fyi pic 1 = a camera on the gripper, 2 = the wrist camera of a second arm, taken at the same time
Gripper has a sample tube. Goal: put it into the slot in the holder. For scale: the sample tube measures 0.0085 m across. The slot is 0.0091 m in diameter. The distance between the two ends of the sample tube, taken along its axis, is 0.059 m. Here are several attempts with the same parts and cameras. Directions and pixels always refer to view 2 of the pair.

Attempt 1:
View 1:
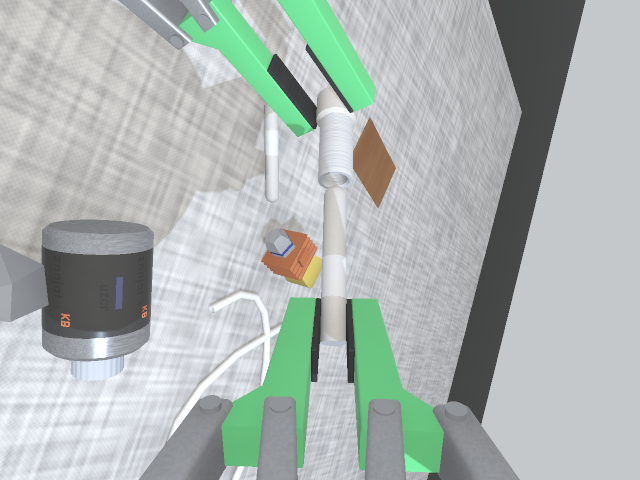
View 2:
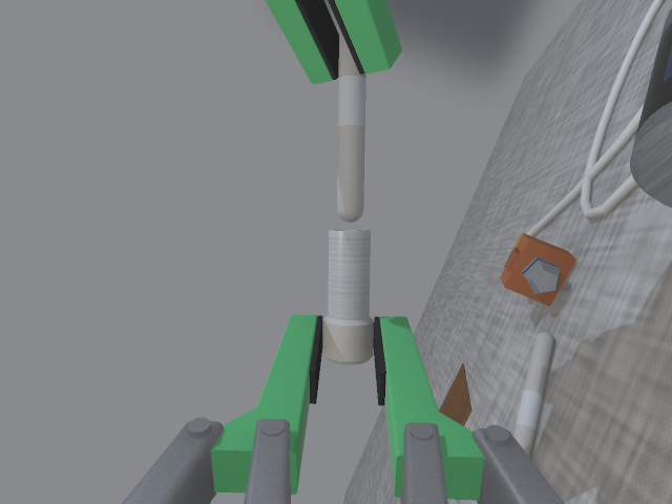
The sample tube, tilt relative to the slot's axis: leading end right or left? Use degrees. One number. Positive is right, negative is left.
0

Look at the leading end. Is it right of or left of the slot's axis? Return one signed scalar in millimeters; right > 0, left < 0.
0

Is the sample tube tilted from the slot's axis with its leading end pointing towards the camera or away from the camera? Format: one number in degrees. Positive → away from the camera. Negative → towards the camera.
0

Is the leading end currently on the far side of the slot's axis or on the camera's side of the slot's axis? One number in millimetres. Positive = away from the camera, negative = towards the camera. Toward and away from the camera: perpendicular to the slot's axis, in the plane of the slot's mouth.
0

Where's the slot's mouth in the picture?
[349, 230]

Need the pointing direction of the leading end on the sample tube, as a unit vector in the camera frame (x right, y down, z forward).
[-0.01, 1.00, 0.07]

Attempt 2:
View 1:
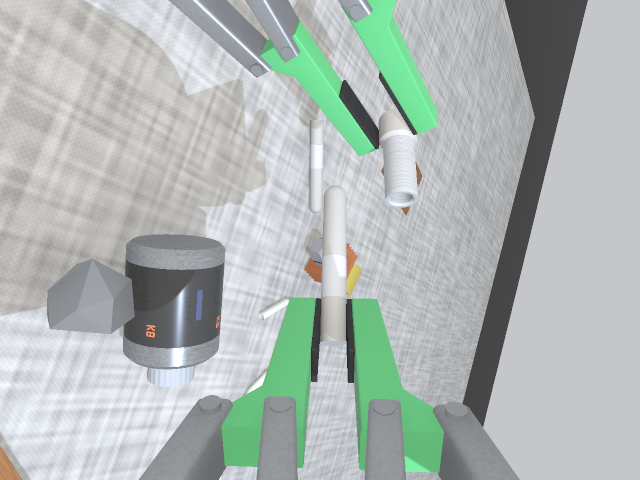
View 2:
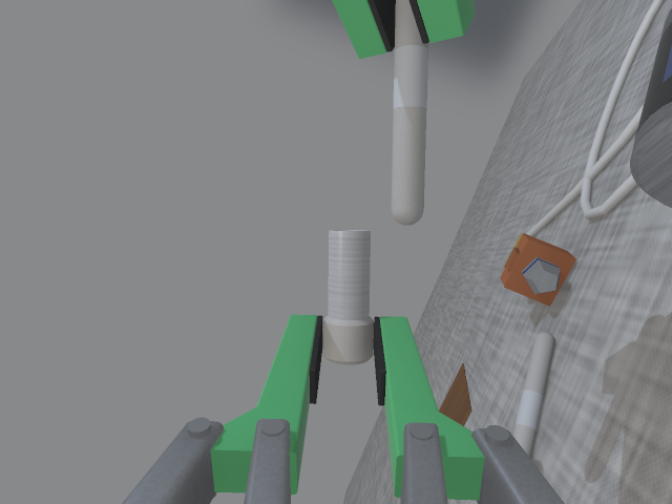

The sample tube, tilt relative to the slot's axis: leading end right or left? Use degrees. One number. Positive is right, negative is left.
0

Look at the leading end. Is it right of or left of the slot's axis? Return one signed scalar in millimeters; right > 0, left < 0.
16

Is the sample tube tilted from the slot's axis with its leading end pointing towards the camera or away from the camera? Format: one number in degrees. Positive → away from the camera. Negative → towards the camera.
0

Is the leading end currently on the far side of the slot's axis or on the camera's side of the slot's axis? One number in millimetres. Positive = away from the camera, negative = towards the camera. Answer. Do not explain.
-25

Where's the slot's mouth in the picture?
[349, 230]

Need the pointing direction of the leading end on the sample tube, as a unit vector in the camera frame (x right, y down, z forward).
[-0.01, 1.00, 0.07]

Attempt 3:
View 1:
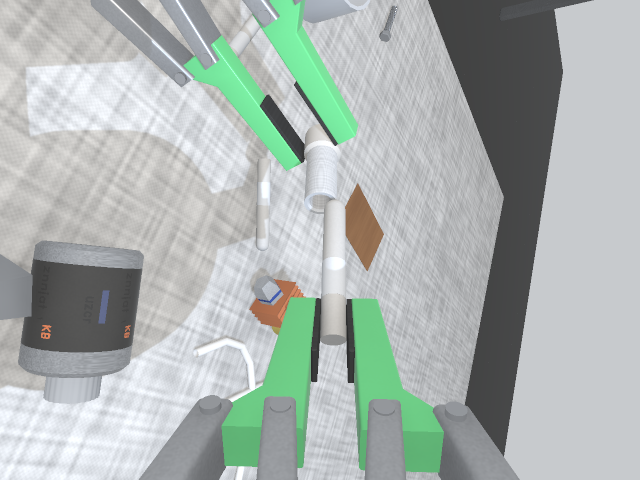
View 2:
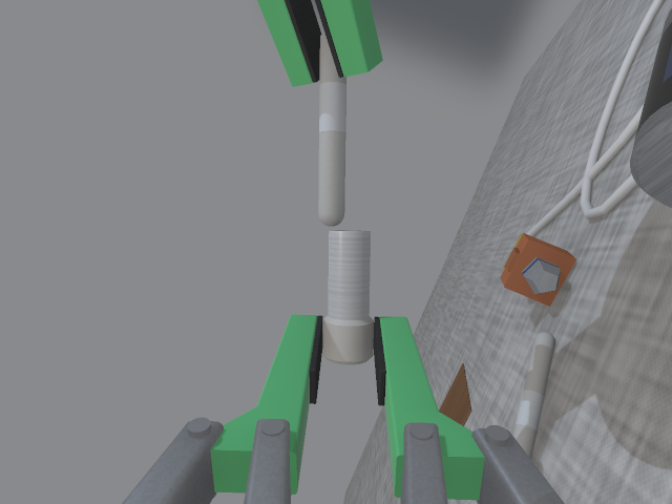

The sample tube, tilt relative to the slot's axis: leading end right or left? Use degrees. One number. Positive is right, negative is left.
0

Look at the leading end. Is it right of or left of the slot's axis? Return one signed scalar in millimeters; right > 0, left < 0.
-6

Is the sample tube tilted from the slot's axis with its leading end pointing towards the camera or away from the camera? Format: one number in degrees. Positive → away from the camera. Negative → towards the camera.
0

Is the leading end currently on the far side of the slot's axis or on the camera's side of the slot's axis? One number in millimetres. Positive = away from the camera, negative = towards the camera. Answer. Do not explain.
2

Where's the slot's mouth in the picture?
[349, 230]

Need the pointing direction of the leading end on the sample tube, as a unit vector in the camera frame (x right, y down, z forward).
[-0.01, 1.00, 0.07]

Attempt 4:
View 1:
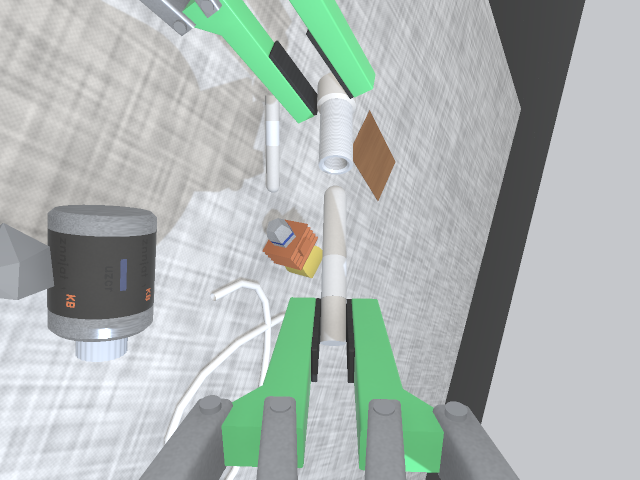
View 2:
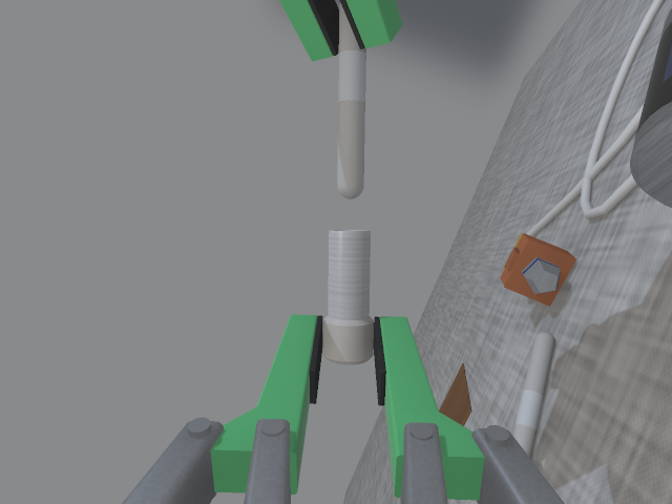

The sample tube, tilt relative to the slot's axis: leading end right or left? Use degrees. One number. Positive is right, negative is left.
0

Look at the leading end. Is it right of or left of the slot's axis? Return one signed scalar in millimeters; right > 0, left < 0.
0

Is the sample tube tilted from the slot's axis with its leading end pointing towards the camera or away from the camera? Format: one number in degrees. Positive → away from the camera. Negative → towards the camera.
0

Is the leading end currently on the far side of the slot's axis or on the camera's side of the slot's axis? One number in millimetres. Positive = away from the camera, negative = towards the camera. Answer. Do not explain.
0

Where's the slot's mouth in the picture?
[349, 230]

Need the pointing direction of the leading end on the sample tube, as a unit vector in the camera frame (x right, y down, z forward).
[-0.01, 1.00, 0.07]

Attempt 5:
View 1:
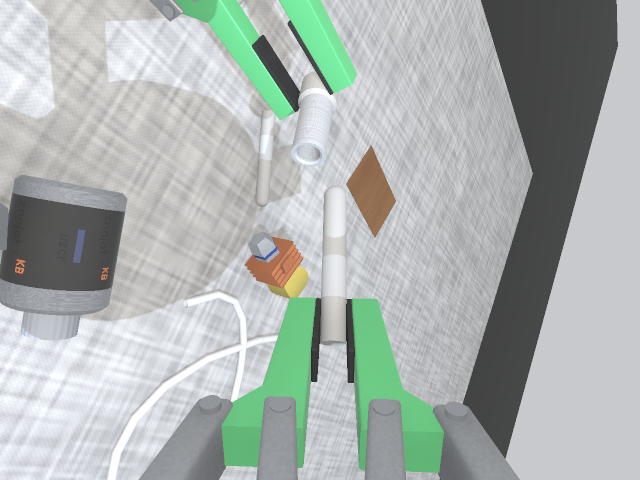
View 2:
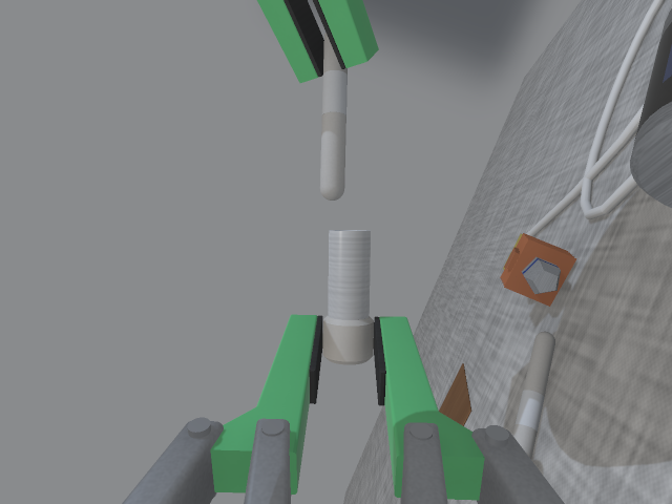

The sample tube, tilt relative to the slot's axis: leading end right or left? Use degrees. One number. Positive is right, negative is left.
-1

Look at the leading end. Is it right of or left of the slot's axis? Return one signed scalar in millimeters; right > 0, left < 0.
-6

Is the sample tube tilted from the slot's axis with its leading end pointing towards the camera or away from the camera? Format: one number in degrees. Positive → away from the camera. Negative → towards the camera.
-10

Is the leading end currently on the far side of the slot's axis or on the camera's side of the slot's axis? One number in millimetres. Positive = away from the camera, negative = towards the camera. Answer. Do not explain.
11

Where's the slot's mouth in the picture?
[349, 230]

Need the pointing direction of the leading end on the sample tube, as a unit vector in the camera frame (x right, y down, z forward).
[-0.03, 1.00, -0.09]

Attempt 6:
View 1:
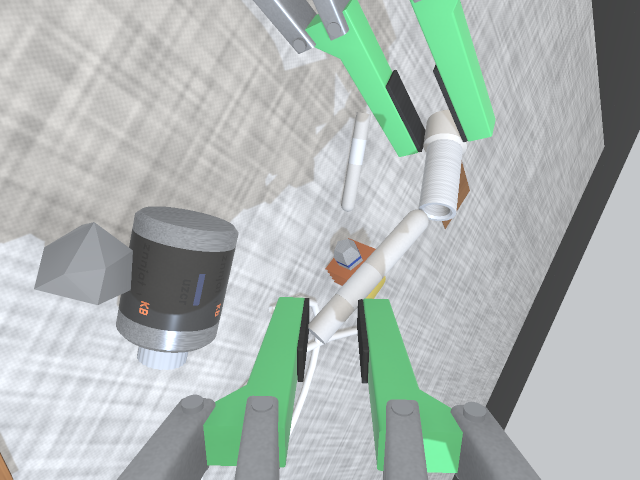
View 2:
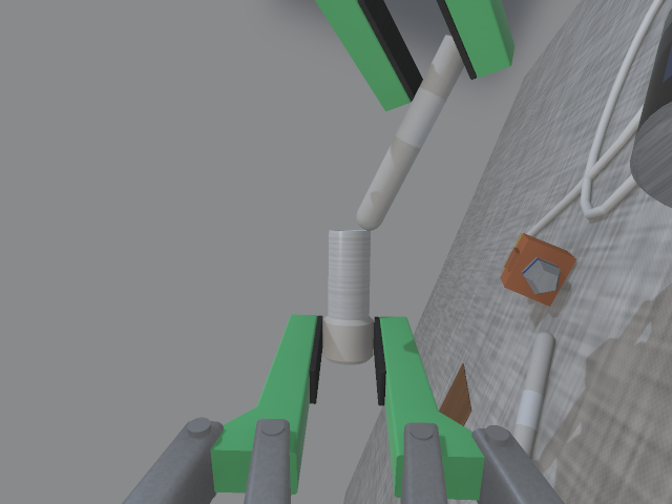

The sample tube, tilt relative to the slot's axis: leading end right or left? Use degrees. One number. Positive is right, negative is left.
-25

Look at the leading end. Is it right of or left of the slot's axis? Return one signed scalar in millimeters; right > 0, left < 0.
4

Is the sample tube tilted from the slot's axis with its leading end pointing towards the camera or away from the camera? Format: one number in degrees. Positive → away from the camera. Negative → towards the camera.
17

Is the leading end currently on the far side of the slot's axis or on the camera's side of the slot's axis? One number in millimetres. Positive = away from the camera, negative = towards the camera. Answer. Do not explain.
-1

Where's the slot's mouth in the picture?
[349, 230]

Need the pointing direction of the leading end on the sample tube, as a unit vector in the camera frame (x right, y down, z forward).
[-0.42, 0.84, 0.34]
